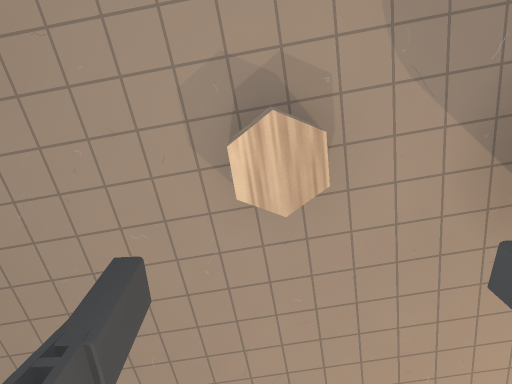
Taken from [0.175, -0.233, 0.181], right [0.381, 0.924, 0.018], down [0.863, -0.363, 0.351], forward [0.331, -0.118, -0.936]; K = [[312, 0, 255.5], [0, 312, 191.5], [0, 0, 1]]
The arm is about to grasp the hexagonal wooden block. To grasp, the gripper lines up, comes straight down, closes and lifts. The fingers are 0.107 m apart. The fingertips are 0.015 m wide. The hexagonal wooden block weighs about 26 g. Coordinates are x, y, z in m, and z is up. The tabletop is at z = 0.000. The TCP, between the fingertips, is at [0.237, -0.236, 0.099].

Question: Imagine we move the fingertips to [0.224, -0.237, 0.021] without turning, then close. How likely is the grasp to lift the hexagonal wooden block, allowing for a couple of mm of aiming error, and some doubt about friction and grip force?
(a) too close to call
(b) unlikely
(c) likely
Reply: b
